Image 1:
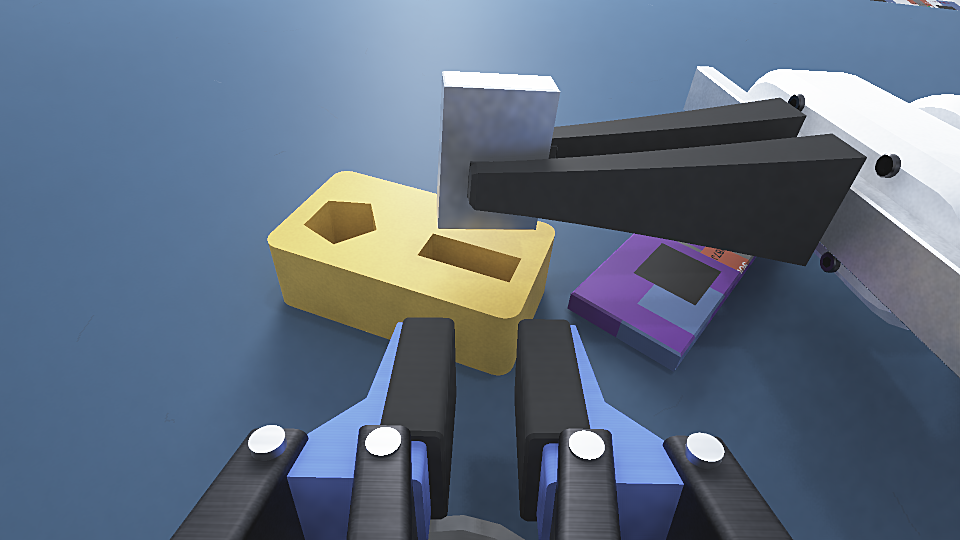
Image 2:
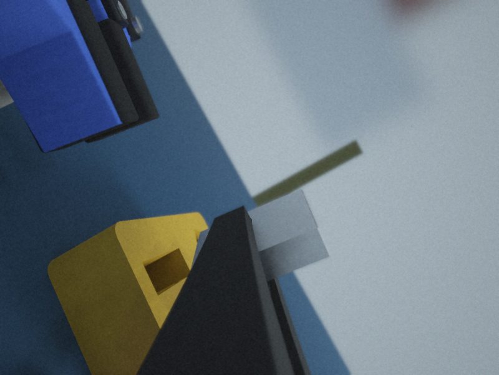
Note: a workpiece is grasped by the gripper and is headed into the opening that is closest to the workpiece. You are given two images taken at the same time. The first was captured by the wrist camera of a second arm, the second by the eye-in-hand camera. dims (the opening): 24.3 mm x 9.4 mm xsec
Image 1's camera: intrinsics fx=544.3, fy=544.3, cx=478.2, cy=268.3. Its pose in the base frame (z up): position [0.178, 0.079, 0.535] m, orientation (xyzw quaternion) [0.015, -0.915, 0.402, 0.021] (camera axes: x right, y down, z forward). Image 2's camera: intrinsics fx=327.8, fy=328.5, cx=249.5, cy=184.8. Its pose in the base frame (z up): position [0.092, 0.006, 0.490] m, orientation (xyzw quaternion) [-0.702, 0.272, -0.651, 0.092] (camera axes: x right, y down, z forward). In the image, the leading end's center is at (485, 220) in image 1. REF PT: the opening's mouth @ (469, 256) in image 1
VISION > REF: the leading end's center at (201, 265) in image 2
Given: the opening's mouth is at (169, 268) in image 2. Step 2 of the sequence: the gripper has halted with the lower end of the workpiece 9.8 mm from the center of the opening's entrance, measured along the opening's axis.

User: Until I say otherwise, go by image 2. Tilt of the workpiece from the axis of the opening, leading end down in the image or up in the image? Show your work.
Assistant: Leading end at (201, 265)
30 mm back along its center line: (301, 224)
If it were straight, that would be at (296, 214)
The difference has a component of 10.7 px down in the image
At about 3.83 px/mm, that's 10.7 / 3.83 = 2.8 mm
Its rear end leans asin(2.8 / 30) = 5° that way, so its leading end points up in the image
Answer: up
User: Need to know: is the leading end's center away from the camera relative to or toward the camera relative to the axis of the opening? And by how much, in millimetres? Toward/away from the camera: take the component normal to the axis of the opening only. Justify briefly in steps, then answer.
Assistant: Image 2: leading end at (201, 265), opening at (169, 268)
Image 1: leading end at (485, 220), opening at (469, 256)
Let g be the gap along the axis, d the offset away from image 2's camera, and s the offset downward in image 2
s ≈ 3.4 mm
In image 2 it looks 7.7 mm out along the axis: 0.9 g + 0.44 d - 0.01 s = 7.7
In image 1 it looks 3.3 mm across the axis (right is positive): -0.94 d + 0.34 s = 3.3
Solving: g = 9.7 mm, d = -2.3 mm
Answer: 2.3 mm toward
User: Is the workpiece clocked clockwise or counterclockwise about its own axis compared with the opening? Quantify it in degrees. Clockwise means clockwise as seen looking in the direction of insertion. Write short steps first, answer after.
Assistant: Across its leading end, its midline runs from (193, 253) to (208, 277)
Matched to the opening, that would run from (195, 251) to (206, 280)
So it's rolled about 26° counterclockwise
Answer: 26° counterclockwise
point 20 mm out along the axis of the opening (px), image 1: (473, 190)
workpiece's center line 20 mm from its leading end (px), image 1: (493, 143)
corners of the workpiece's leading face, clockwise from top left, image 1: (436, 210), (529, 212), (535, 230), (437, 229)
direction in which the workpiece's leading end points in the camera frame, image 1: [-0.08, 0.79, 0.61]
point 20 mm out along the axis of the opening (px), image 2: (228, 236)
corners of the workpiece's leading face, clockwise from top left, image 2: (199, 232), (212, 253), (203, 306), (186, 281)
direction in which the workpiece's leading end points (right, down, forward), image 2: [-0.90, 0.40, 0.15]
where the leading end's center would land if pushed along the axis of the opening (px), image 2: (171, 281)
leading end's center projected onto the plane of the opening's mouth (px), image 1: (482, 251)
